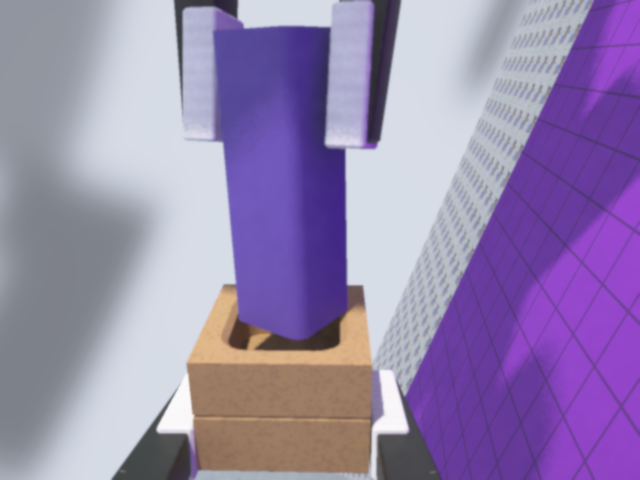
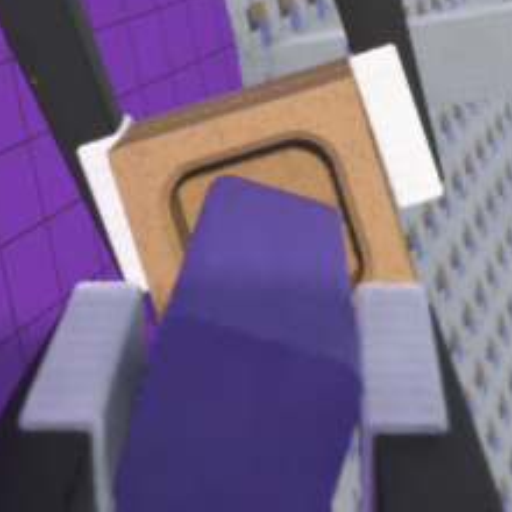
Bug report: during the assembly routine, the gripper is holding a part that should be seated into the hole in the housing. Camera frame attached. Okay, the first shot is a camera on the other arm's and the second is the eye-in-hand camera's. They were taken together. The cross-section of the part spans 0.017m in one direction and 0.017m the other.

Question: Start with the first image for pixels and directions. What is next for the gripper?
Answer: Twist the part 34 degrees counterclockwise, as seen from its rear end. Move the part 1.4 mm left and 1.6 mm closer to the camera. Then guide it straight in.
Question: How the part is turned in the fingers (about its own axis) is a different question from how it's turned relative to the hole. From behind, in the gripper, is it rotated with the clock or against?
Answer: with
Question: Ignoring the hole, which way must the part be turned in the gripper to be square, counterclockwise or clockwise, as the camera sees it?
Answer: It must be turned counterclockwise in the gripper.
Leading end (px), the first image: (293, 312)
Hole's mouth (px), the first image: (287, 318)
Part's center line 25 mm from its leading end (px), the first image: (287, 190)
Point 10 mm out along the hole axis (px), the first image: (285, 271)
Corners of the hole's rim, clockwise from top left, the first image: (242, 294), (340, 295), (341, 347), (222, 346)
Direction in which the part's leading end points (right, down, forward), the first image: [0.03, 0.94, 0.34]
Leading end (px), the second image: (260, 255)
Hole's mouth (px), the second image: (266, 237)
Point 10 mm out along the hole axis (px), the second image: (261, 260)
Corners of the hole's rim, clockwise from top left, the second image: (158, 180), (322, 130), (374, 295), (209, 344)
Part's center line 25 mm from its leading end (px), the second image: (251, 324)
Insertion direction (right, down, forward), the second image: [0.04, -0.03, 1.00]
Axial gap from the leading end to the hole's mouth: 0.4 mm
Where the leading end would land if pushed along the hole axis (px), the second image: (260, 254)
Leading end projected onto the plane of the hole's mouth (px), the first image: (293, 314)
